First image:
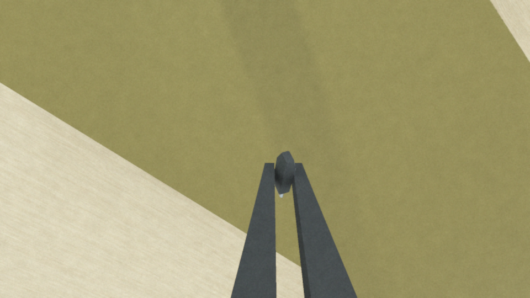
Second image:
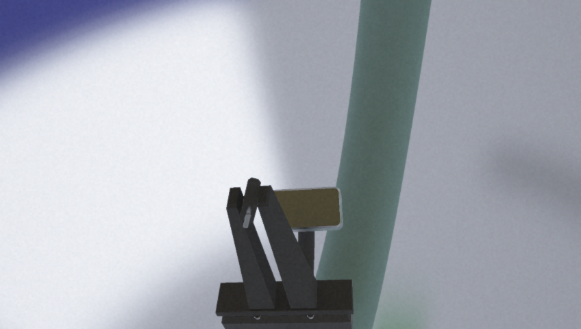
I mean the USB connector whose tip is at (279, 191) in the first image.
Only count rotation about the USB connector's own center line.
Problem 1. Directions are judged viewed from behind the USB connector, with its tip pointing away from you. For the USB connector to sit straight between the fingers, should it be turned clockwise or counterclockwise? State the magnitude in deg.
clockwise, 21°
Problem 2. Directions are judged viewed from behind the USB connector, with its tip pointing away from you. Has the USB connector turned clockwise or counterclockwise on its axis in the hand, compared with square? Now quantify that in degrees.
counterclockwise, 21°
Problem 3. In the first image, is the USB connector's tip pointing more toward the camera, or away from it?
away
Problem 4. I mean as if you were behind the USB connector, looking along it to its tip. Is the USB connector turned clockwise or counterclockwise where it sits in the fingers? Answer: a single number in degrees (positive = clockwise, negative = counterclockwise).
-21
